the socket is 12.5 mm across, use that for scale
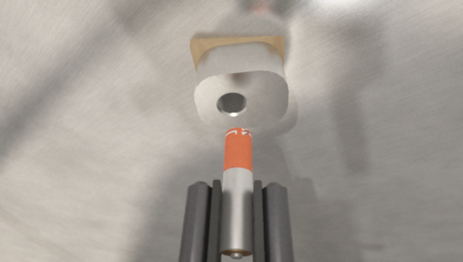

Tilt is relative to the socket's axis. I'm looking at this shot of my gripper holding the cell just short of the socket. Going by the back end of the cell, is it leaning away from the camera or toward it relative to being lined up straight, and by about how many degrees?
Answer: Away from the camera, 6°
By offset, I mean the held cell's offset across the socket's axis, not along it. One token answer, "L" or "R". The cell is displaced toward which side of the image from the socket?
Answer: R
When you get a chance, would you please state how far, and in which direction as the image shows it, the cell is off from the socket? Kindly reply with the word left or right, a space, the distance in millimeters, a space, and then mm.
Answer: right 2 mm
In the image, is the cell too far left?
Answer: No
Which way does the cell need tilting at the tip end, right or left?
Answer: Left
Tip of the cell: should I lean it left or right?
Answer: Left.
